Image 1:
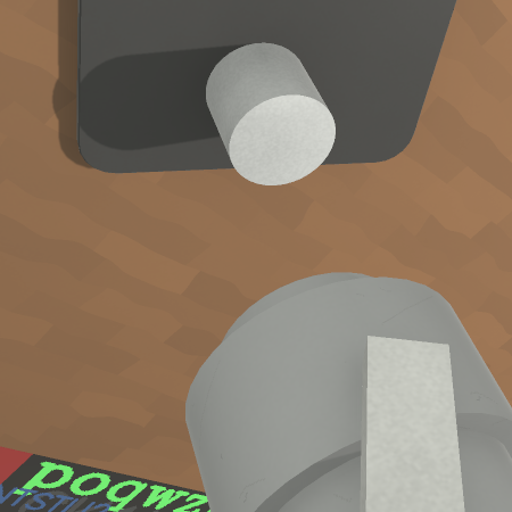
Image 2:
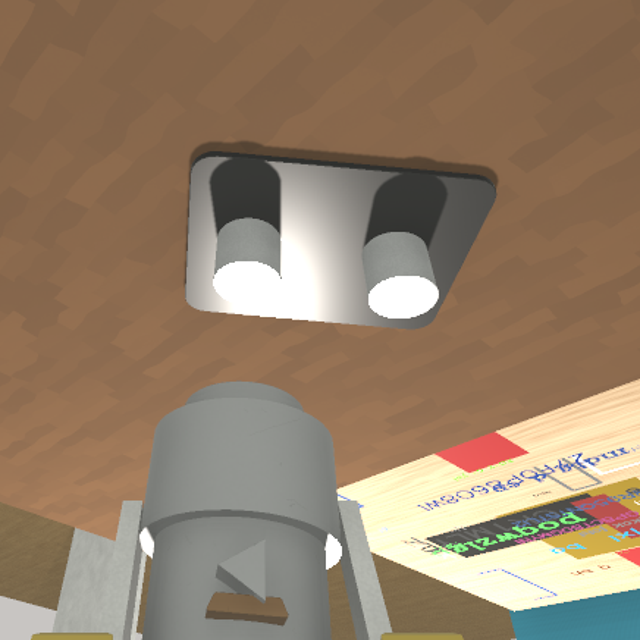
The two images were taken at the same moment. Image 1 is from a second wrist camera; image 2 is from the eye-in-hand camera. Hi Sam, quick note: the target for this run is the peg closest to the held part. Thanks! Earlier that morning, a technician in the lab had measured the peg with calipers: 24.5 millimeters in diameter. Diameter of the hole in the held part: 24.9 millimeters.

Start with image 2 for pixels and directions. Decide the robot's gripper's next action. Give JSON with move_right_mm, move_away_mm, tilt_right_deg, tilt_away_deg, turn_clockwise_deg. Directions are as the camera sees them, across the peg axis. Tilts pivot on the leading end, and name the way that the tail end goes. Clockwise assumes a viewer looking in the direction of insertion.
{"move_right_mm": -0.2, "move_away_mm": 12.4, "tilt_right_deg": 0, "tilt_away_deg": 0, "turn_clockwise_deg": 0}
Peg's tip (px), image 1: (283, 142)
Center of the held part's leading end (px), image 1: (311, 340)
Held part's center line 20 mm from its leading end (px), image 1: (352, 435)
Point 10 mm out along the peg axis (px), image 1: (297, 169)
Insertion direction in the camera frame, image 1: [-0.37, -0.67, 0.64]
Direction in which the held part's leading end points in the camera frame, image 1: [-0.37, -0.67, 0.64]
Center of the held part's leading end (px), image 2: (243, 412)
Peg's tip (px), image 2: (247, 283)
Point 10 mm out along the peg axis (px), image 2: (246, 306)
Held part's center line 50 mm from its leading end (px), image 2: (236, 629)
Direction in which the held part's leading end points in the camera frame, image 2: [0.06, -0.67, 0.74]
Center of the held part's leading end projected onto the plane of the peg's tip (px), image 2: (248, 260)
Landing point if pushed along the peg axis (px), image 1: (228, 146)
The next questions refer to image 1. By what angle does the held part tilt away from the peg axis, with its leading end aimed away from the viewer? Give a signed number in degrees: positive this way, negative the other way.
0
